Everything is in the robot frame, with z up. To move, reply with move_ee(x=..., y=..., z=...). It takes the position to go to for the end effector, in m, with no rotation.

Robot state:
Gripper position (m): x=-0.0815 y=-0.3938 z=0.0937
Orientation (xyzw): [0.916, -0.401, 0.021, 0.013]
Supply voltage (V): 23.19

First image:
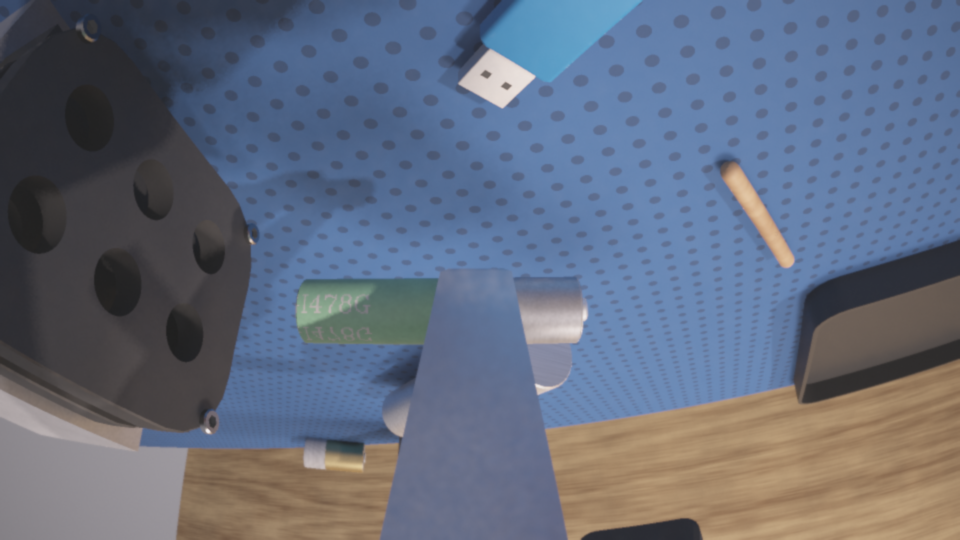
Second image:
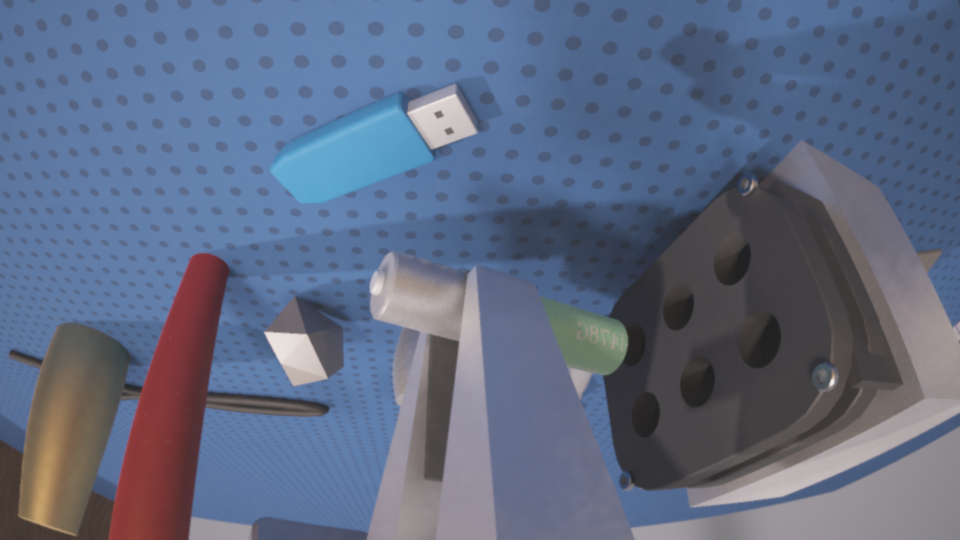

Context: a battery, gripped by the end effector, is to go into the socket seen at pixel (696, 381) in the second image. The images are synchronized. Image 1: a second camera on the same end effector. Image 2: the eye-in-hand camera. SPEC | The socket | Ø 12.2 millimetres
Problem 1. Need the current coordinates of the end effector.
x=-0.0815 y=-0.3938 z=0.0937
